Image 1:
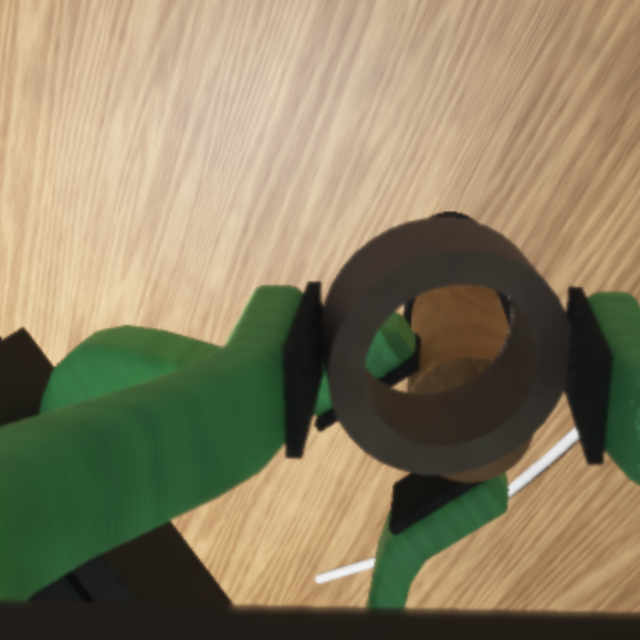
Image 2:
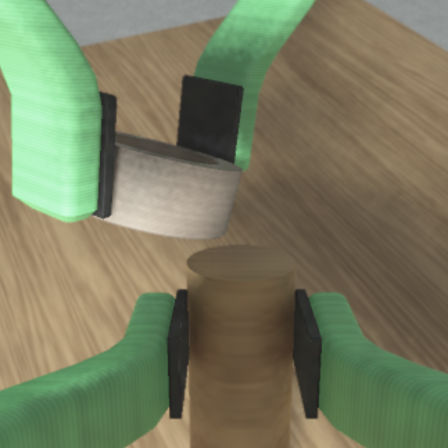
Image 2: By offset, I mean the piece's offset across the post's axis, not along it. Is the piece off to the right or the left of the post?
It's off to the left.
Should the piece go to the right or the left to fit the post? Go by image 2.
It should go to the right.
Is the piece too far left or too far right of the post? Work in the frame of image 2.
left
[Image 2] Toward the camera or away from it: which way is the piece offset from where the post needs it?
Away
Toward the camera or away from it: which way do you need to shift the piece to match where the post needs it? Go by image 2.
Toward
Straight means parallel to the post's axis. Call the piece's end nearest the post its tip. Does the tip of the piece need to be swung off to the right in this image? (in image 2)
Yes.
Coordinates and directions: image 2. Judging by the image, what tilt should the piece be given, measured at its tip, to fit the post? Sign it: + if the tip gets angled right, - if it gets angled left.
15°
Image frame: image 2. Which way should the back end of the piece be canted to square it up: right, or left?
It should be canted left.
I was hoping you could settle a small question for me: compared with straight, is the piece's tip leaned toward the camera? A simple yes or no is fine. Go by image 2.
Yes
